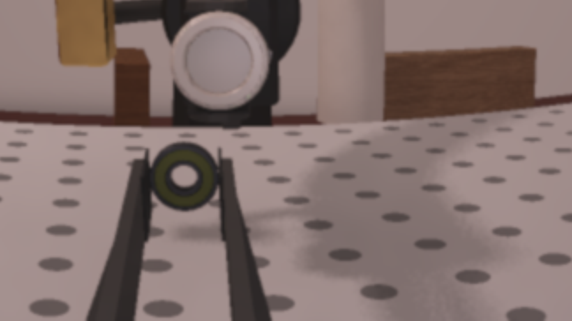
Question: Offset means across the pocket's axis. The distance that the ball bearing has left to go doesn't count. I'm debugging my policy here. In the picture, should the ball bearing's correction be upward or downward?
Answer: Upward
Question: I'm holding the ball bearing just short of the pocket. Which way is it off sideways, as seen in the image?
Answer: Left.
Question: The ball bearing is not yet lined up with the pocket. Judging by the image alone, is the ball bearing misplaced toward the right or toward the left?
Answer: Toward the left
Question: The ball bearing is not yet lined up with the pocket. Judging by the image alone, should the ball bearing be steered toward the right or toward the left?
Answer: Toward the right
